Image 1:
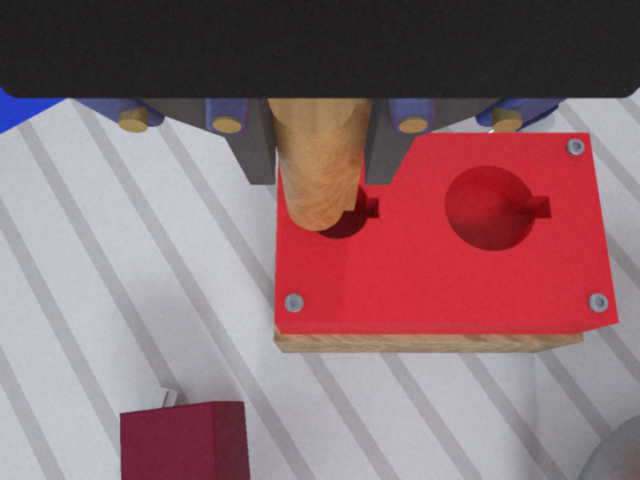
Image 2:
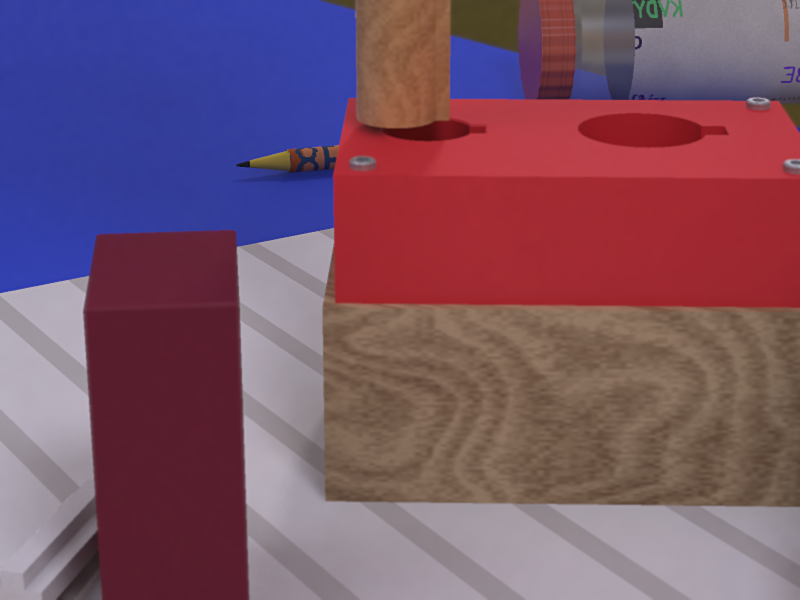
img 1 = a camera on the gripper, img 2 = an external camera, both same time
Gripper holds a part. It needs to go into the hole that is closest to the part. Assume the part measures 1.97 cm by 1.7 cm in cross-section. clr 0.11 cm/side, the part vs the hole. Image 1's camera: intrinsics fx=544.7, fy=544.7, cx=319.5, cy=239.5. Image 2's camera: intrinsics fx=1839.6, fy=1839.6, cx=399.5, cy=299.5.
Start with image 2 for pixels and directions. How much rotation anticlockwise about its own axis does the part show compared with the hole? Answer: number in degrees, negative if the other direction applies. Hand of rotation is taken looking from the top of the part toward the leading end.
0
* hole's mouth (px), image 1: (337, 207)
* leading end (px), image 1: (315, 203)
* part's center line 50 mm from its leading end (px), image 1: (313, 117)
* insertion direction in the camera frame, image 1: [0.00, 0.28, 0.96]
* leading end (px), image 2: (396, 117)
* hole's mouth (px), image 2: (427, 128)
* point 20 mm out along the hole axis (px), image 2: (427, 35)
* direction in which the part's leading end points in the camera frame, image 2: [0.00, 0.94, 0.35]
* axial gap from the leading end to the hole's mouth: 2 mm
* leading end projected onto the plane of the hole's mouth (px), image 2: (396, 127)
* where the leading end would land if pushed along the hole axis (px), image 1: (315, 205)
